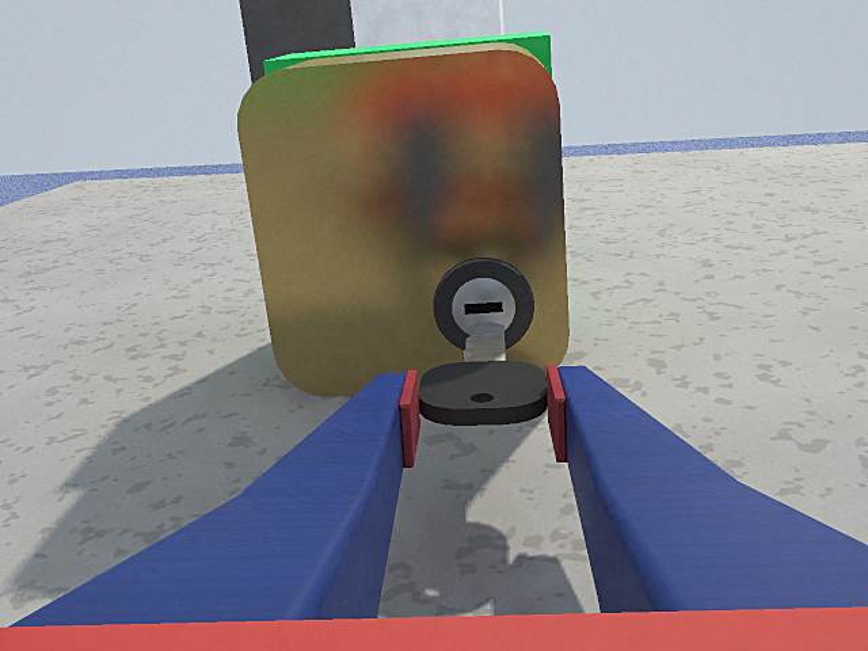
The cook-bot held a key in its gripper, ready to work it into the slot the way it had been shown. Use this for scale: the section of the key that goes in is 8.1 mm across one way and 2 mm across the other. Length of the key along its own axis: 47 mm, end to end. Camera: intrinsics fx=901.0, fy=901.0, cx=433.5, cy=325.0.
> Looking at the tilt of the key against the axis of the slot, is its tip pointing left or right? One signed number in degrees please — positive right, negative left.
0
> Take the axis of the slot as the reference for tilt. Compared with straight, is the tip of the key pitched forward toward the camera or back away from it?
The tip is pitched back away from the camera.
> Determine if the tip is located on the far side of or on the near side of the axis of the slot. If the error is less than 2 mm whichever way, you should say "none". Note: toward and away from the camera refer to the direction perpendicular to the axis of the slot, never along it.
none
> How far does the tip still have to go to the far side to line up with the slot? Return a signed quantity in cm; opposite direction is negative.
-0.1
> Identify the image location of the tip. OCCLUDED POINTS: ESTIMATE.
(485, 326)
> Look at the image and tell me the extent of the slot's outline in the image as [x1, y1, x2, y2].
[464, 301, 503, 314]
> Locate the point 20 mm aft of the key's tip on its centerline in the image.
(484, 358)
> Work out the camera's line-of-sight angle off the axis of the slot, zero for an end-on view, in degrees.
19
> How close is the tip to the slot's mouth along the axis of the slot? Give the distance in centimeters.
1.0 cm
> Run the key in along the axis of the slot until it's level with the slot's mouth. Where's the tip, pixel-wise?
(485, 310)
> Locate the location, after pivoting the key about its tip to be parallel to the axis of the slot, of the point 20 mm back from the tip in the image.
(484, 361)
